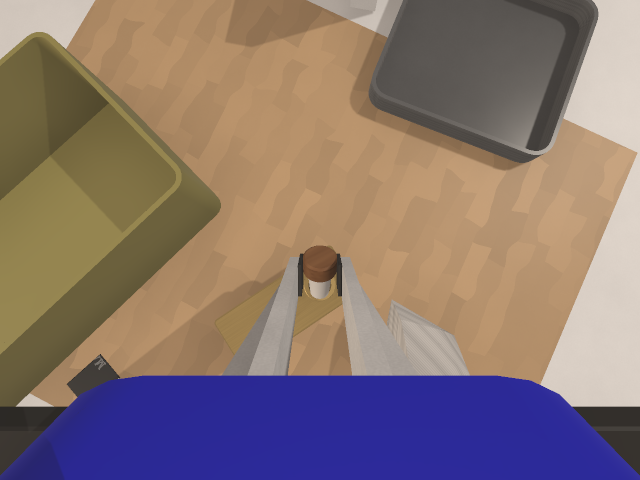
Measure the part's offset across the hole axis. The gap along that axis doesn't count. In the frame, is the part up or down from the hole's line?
It's down from the line in the frame.

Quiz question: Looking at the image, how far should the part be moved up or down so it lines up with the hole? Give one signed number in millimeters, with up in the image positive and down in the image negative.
+3 mm

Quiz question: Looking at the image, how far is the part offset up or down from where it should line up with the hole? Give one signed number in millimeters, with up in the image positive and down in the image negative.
-3 mm

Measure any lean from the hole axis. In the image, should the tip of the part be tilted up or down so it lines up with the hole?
up
